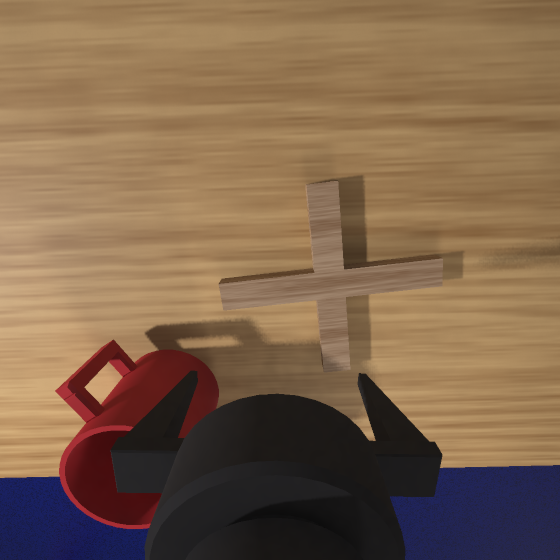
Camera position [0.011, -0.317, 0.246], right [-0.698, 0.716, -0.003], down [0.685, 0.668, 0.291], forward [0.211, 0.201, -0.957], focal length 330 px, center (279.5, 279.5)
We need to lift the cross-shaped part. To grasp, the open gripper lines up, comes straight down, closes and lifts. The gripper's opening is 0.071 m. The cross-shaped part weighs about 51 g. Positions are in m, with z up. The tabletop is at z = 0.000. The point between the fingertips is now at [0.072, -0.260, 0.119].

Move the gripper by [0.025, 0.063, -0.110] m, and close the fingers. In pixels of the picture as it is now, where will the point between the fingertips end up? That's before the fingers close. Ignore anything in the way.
[312, 366]

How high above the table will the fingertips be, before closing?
0.009 m

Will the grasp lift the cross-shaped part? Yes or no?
Yes

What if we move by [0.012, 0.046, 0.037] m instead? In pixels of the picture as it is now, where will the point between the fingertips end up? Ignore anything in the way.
[343, 529]

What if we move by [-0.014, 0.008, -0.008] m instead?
[311, 359]

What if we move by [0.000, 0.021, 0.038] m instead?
[320, 476]

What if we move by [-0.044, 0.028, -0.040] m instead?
[371, 316]
